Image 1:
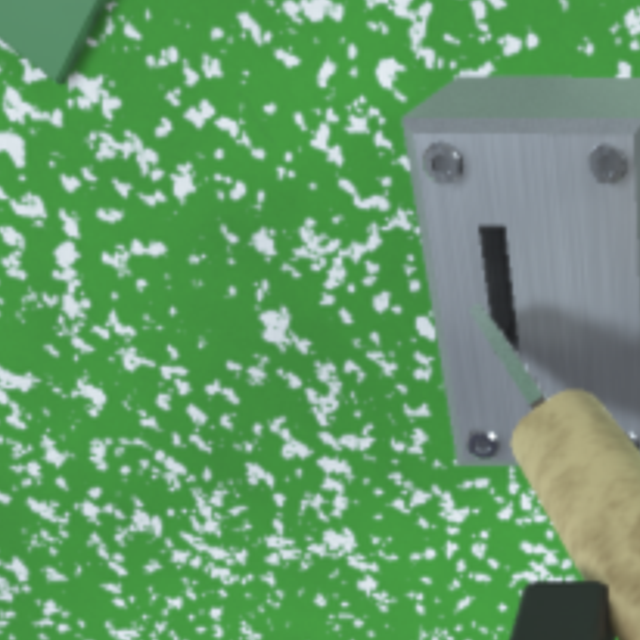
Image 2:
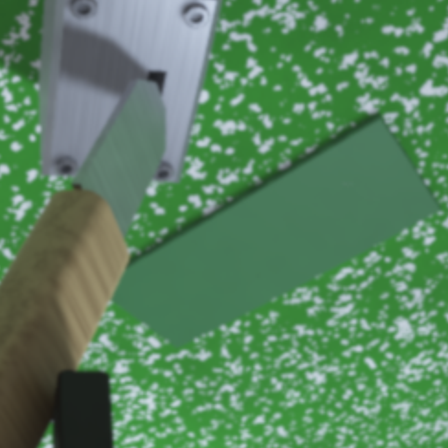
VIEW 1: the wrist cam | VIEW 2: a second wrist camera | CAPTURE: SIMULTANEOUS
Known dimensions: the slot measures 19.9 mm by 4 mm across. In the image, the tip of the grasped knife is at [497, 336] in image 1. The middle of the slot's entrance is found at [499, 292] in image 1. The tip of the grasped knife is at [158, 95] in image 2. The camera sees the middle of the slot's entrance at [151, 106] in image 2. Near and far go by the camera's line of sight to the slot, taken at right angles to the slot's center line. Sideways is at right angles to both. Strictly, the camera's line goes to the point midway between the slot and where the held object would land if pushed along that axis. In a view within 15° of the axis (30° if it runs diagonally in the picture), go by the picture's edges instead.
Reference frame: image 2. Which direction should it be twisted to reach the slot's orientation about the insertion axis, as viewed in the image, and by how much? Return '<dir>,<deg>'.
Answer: clockwise,28

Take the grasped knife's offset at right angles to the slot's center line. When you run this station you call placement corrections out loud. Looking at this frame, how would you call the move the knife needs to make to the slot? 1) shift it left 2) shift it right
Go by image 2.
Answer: 1

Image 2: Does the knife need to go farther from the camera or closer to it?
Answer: Farther from the camera, by 5.2 mm.

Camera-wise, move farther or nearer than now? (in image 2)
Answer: Farther

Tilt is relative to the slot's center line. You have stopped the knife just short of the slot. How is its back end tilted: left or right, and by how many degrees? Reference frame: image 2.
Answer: Left, 22°
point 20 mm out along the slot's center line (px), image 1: [473, 341]
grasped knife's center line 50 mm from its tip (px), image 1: [595, 481]
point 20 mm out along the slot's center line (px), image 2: [162, 165]
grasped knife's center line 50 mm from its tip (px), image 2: [79, 249]
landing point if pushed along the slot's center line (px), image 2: [156, 86]
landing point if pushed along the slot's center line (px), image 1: [501, 328]
